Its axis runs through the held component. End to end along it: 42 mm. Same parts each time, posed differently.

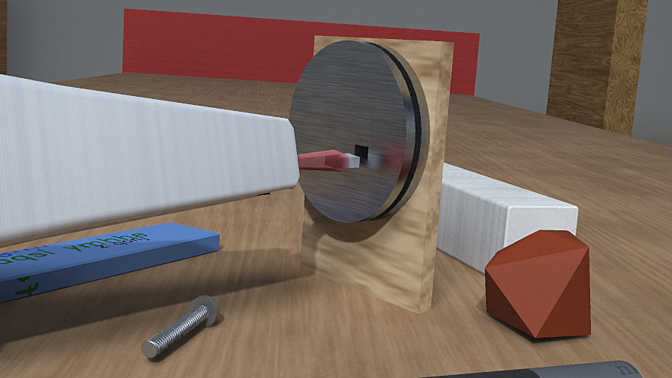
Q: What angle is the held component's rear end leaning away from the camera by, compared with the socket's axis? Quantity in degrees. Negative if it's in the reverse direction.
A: 0.0
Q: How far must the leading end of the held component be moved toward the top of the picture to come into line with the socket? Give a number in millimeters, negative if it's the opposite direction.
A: +2.1
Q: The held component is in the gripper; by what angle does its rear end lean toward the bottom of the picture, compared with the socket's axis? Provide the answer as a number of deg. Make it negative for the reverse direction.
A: 0.0
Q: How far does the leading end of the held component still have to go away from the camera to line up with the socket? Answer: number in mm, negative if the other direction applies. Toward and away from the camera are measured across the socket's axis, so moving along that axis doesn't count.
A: -1.3
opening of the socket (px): (361, 152)
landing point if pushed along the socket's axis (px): (358, 160)
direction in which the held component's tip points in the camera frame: [0.77, -0.05, 0.64]

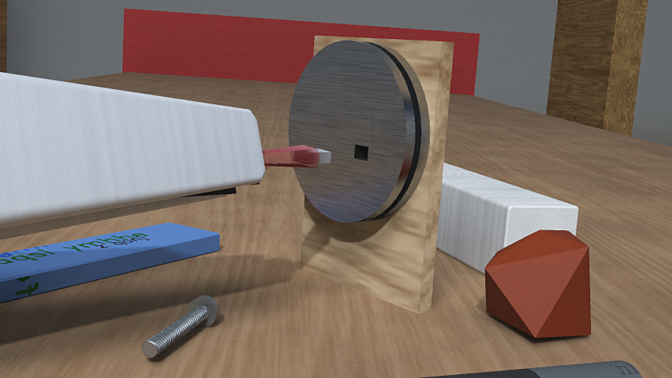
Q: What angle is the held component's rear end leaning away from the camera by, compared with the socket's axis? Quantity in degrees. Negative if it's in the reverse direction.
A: -0.7
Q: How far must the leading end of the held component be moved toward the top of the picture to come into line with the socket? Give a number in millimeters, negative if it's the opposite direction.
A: +0.6
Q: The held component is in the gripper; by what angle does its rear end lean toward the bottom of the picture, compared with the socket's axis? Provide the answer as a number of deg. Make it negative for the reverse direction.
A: +0.4
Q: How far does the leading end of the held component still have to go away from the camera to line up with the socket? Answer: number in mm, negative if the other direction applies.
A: +4.1
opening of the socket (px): (361, 152)
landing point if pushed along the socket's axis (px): (371, 154)
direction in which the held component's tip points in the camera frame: [0.76, -0.06, 0.65]

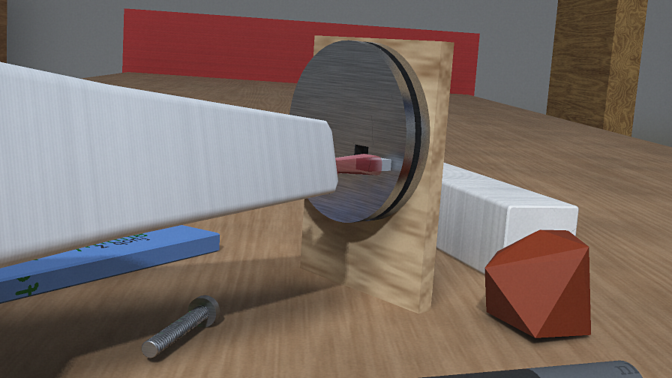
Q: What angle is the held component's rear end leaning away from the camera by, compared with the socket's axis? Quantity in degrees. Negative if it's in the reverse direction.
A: -3.5
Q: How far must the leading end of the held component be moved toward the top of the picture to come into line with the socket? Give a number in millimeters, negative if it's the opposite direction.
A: +3.4
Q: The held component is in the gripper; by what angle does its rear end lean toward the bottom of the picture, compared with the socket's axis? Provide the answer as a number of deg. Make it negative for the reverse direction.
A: -0.2
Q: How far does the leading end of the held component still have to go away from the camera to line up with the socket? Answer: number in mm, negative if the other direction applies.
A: +9.9
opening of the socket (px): (361, 152)
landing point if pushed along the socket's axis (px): (385, 164)
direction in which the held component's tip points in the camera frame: [0.73, -0.05, 0.68]

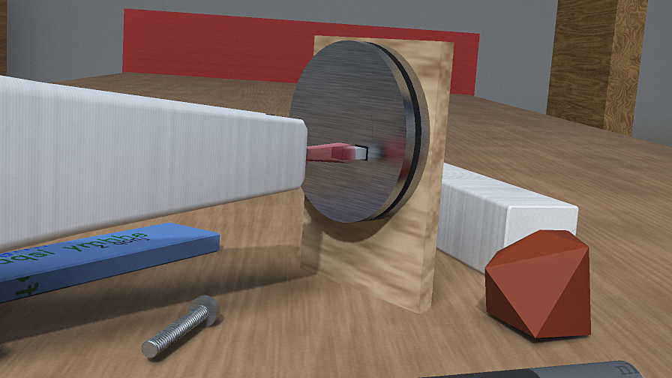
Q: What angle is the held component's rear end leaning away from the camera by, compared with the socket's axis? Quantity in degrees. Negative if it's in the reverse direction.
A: 0.0
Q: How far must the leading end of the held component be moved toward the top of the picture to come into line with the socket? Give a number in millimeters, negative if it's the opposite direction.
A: 0.0
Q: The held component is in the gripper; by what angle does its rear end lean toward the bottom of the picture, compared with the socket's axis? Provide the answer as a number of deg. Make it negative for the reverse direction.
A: 0.0
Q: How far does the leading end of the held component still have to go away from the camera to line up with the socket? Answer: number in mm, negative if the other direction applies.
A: 0.0
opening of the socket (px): (361, 152)
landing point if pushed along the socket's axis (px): (361, 152)
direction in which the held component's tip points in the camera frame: [0.77, -0.05, 0.64]

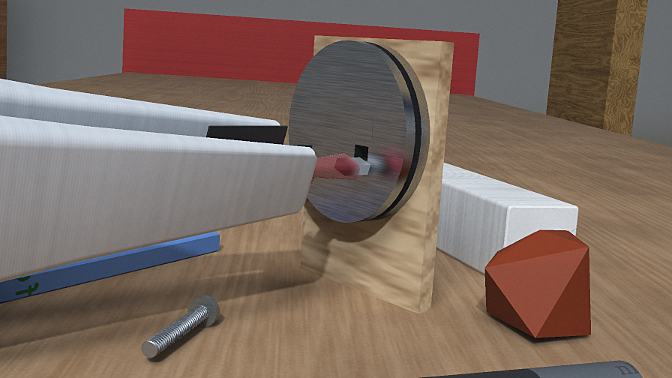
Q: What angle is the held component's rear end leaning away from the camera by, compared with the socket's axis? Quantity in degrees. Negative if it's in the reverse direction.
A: -1.3
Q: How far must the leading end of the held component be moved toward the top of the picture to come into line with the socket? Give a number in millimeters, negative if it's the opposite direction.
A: +3.7
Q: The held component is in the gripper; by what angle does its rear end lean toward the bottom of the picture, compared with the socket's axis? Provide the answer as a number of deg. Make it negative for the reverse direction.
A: +0.3
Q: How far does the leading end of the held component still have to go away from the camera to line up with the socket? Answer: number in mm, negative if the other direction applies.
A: +1.3
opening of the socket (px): (361, 152)
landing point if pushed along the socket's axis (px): (364, 165)
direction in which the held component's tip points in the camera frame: [0.75, -0.05, 0.66]

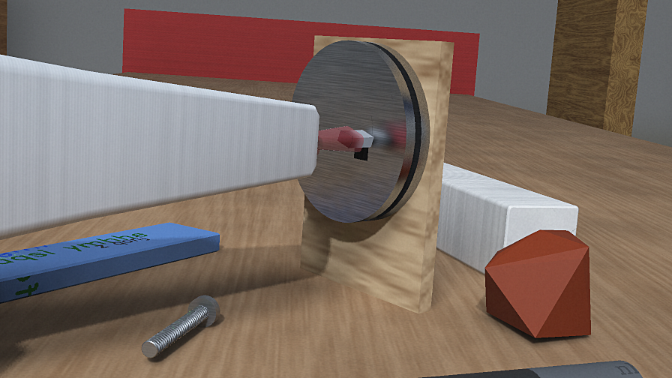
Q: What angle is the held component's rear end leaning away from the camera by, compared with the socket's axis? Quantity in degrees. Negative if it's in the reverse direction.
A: -3.4
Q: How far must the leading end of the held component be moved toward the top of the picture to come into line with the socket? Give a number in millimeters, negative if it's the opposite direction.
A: -3.9
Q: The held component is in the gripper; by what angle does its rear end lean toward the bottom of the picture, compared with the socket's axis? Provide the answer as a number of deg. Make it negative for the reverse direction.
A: +1.2
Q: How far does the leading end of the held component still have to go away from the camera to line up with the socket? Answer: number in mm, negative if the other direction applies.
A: +3.2
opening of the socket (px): (361, 152)
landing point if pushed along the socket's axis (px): (368, 138)
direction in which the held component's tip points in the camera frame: [0.73, -0.07, 0.68]
